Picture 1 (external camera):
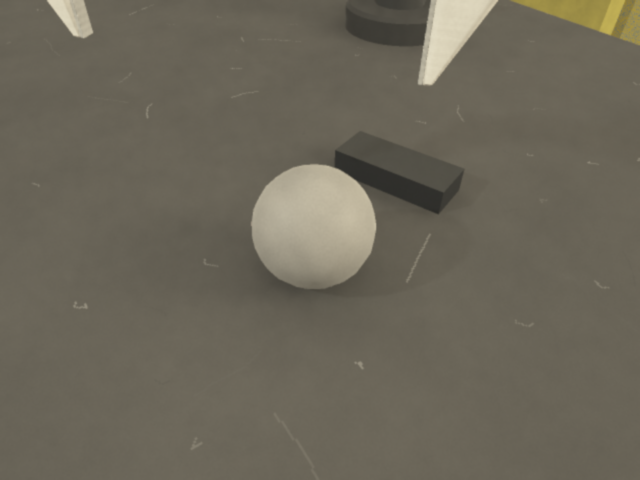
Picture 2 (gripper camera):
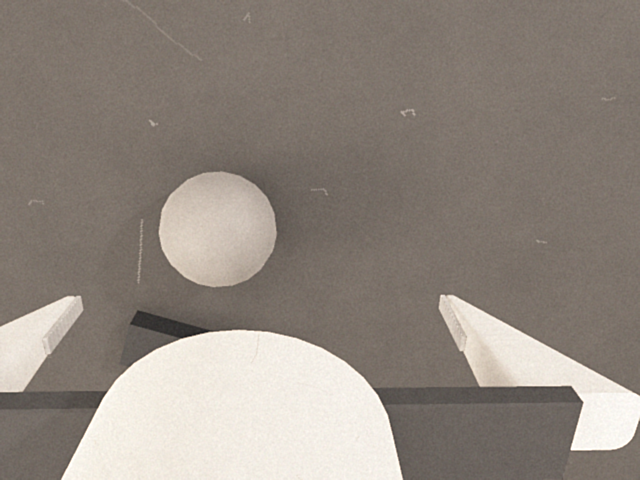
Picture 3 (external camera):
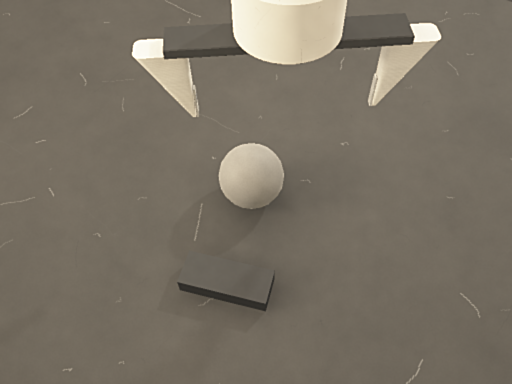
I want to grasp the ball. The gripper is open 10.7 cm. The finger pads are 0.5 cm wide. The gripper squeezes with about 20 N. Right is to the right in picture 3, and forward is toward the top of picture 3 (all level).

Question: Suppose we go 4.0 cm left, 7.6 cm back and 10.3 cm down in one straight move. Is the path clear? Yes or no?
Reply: No
